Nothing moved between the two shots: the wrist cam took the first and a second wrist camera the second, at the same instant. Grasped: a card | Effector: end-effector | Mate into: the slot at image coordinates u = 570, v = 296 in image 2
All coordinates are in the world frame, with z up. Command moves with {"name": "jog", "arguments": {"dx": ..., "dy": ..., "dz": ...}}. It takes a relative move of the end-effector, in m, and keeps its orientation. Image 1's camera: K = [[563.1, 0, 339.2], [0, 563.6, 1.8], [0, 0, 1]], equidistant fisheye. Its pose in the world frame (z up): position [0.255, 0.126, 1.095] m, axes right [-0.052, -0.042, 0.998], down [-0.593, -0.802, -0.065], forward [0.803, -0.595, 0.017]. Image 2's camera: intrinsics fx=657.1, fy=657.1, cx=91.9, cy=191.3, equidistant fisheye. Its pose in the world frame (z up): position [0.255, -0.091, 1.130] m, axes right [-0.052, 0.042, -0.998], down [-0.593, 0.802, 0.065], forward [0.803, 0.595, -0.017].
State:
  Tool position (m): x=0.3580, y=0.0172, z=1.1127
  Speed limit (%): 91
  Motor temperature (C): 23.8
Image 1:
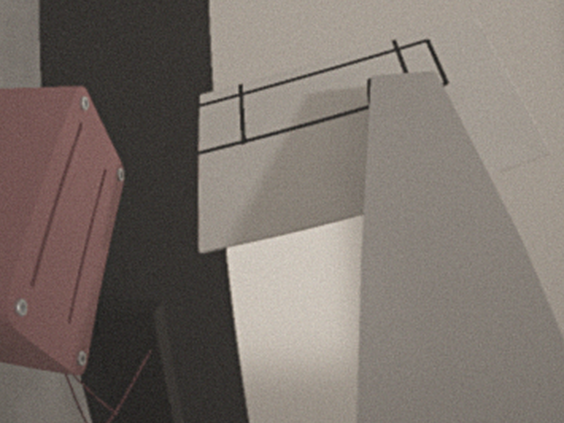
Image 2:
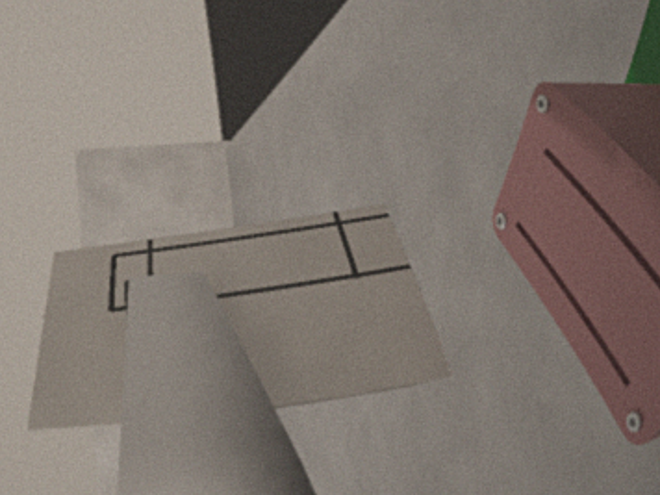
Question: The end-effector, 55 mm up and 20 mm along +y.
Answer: {"name": "jog", "arguments": {"dx": 0.0000, "dy": 0.0200, "dz": 0.0550}}

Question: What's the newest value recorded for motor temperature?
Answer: 23.8 C

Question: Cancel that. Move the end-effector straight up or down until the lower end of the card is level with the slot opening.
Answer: {"name": "jog", "arguments": {"dx": 0.0000, "dy": 0.0000, "dz": -0.0395}}
